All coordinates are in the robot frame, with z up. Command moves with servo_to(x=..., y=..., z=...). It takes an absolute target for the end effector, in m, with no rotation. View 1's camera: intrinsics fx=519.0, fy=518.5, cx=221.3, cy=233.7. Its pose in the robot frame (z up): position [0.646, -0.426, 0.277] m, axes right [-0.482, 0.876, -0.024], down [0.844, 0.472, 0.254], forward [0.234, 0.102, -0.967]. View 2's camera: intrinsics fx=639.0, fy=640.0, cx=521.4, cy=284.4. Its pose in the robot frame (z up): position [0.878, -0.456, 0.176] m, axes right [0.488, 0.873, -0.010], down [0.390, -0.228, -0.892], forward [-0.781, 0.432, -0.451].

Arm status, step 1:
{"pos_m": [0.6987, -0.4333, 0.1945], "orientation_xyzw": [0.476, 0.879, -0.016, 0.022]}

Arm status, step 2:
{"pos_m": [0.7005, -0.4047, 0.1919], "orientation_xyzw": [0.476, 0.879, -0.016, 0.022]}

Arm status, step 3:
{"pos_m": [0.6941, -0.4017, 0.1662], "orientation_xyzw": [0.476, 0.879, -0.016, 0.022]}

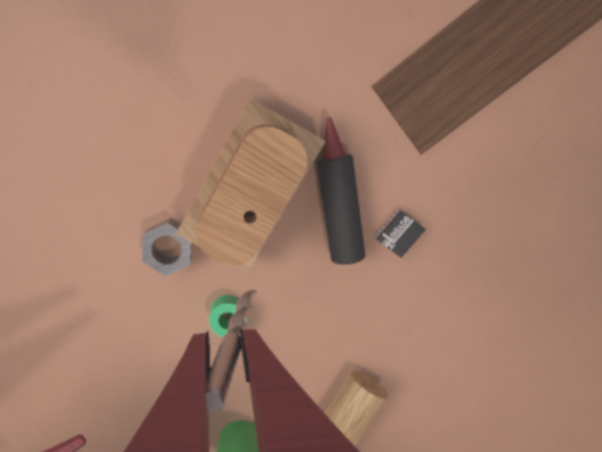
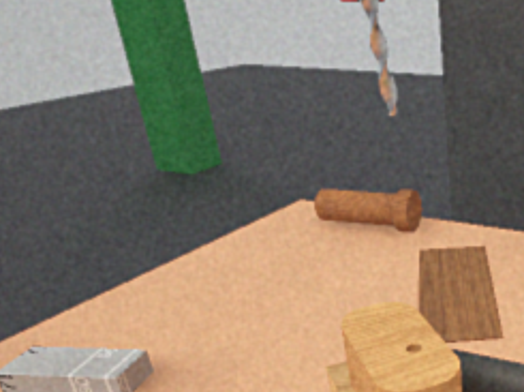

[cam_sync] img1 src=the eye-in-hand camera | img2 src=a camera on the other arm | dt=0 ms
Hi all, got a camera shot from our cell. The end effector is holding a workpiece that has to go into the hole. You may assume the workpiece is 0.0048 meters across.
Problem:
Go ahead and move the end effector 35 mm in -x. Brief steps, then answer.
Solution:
Now at [0.6941, -0.4017, 0.1662]
Move by [-0.0350, 0.0000, 0.0000]
x: 0.6941 - 0.0350 = 0.6591
y: -0.4017 + 0.0000 = -0.4017
z: 0.1662 + 0.0000 = 0.1662
Final answer: servo_to(x=0.6591, y=-0.4017, z=0.1662)
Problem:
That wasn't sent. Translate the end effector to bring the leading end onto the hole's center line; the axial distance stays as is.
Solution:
servo_to(x=0.6897, y=-0.4012, z=0.1662)
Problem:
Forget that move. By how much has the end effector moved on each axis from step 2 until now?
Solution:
[-0.0064, 0.0030, -0.0257]
